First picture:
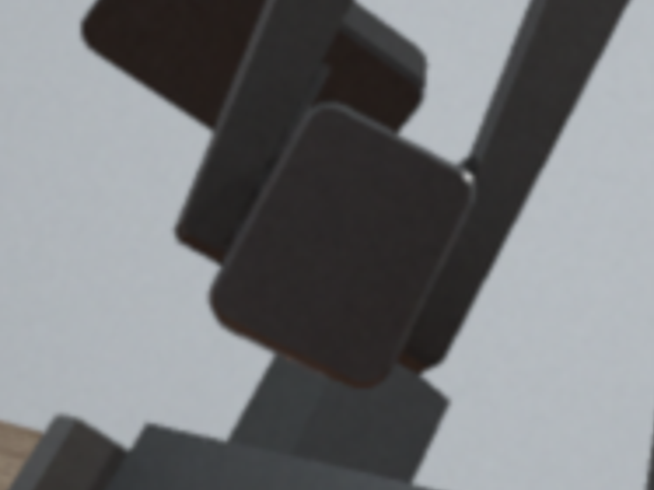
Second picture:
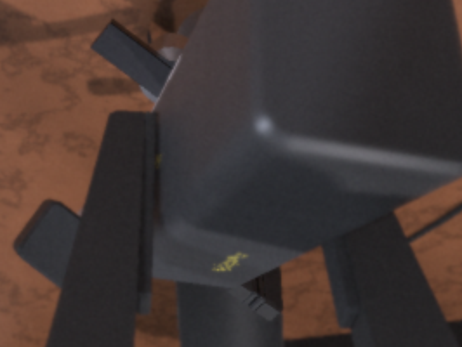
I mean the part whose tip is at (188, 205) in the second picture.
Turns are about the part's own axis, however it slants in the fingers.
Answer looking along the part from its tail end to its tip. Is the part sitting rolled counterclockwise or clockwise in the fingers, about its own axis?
clockwise

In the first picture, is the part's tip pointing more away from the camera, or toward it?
toward

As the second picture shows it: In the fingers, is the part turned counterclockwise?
no

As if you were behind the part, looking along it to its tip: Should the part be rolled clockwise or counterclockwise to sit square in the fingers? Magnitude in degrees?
counterclockwise, 1.9°
